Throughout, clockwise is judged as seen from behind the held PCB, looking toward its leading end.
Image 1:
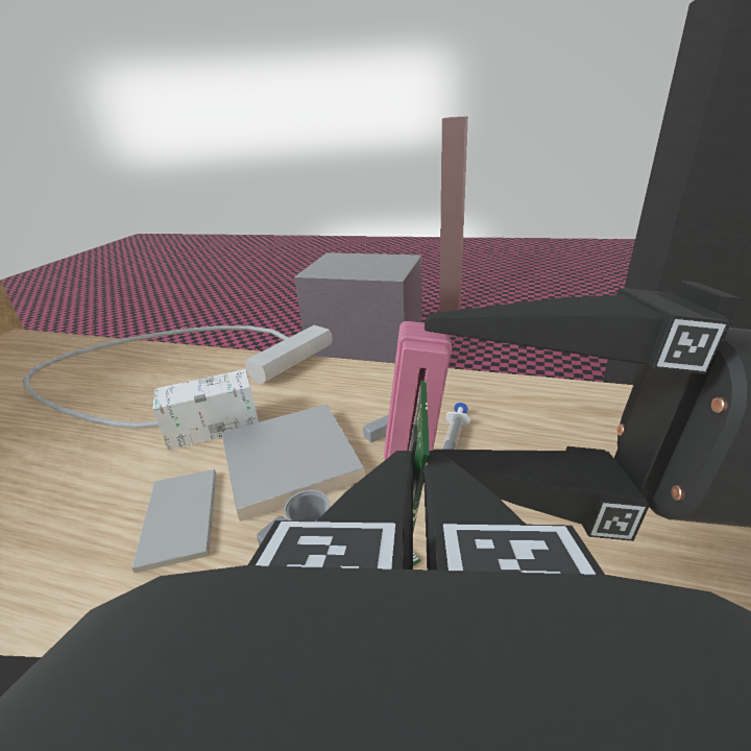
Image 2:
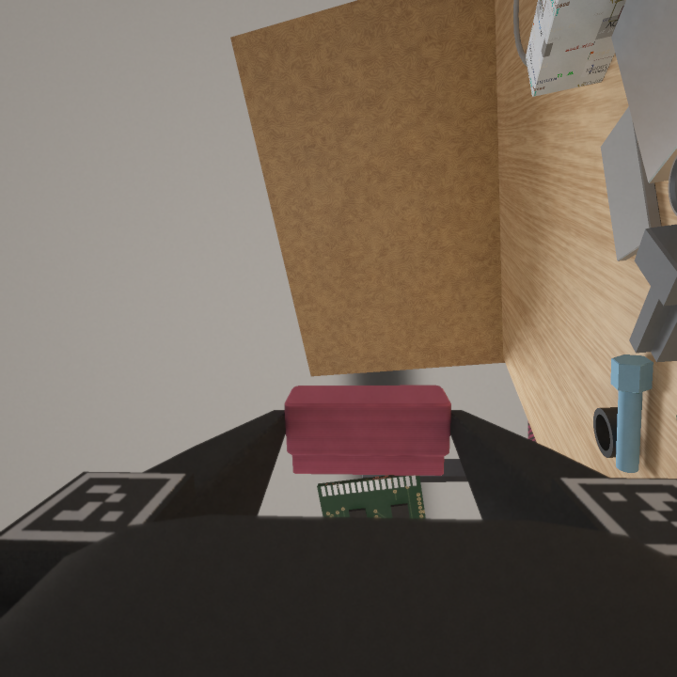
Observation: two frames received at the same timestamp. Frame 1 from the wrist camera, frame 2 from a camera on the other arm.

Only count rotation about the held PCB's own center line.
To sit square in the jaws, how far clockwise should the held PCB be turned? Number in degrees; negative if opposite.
-9
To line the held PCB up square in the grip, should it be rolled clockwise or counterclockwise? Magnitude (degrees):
counterclockwise, 9°
